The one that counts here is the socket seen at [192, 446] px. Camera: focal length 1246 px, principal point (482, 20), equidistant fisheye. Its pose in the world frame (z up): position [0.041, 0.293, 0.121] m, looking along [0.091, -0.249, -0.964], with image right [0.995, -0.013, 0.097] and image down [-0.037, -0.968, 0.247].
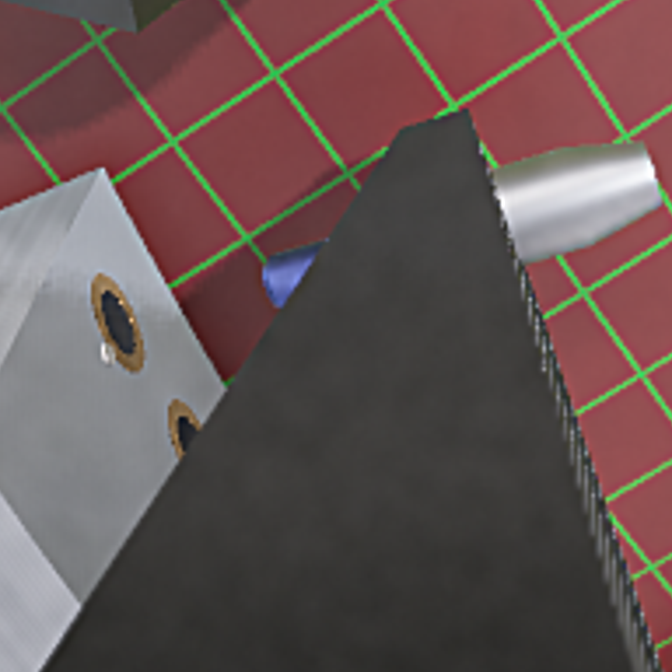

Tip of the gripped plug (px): (271, 285)
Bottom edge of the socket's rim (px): (205, 477)
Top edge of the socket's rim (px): (180, 416)
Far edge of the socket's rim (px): (202, 441)
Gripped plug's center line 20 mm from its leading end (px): (477, 226)
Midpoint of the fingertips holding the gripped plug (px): (472, 214)
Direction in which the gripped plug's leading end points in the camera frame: [-0.95, 0.30, 0.09]
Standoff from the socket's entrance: 13 mm
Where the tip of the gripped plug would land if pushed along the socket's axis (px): (144, 335)
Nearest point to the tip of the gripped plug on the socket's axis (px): (320, 399)

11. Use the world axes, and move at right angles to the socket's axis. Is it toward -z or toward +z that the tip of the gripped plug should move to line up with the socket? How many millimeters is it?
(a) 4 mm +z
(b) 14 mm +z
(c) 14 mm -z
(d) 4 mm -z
a

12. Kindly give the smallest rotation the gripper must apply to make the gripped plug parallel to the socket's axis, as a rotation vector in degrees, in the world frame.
[-2, 6, 4]

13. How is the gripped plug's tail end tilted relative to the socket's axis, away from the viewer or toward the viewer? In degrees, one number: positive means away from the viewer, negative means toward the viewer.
-4

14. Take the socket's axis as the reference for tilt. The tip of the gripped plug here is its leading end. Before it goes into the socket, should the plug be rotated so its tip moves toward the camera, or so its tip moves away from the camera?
It should be rotated so its tip moves toward the camera.

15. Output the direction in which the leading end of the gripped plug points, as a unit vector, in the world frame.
[-0.95, -0.30, -0.10]

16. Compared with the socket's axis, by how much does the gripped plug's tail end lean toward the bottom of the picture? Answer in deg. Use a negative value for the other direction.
6
